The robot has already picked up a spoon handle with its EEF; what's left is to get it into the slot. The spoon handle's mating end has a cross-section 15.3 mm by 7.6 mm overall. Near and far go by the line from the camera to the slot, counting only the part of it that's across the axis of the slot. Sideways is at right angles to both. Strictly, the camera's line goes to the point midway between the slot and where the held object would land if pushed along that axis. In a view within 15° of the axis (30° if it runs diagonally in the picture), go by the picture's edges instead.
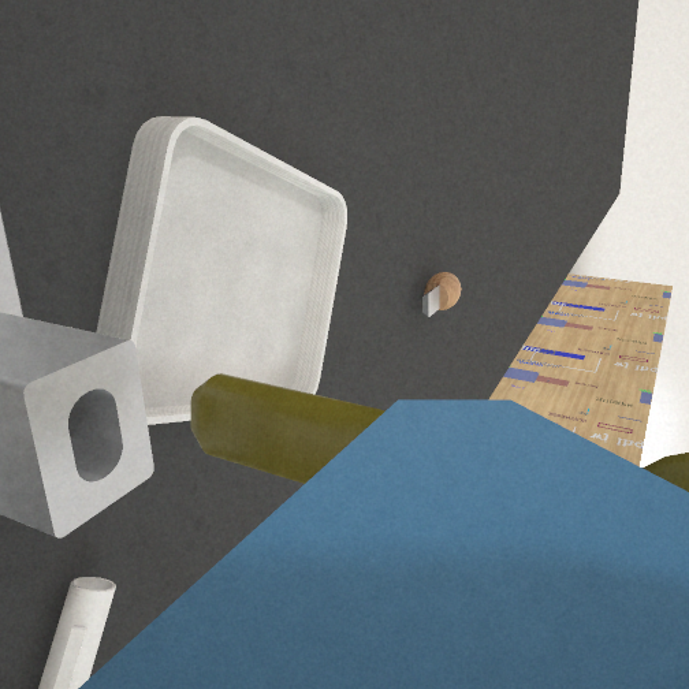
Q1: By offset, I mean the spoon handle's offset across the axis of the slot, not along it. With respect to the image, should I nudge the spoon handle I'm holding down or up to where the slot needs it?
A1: down
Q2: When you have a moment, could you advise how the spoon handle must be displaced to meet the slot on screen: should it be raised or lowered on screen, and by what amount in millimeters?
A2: Lowered, 9 mm
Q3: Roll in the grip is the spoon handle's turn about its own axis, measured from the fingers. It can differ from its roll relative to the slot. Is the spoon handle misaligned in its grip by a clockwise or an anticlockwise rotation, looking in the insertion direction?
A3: Clockwise
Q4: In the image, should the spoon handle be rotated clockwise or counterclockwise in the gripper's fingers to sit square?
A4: counterclockwise
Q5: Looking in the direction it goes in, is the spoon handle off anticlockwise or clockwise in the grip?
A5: clockwise
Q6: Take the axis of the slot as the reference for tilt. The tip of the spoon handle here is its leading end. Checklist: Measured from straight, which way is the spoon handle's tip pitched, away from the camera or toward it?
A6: The tip is pitched 2° away from the camera.
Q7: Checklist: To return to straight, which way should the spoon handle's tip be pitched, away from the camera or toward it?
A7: The tip should be pitched 2° toward the camera.
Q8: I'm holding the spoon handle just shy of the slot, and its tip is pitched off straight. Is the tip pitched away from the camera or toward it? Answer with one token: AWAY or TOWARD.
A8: AWAY
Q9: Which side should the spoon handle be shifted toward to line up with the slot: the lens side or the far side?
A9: the lens side
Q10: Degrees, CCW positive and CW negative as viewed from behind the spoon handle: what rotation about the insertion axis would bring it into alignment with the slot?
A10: 10°
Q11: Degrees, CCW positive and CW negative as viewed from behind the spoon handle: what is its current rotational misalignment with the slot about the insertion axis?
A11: -10°
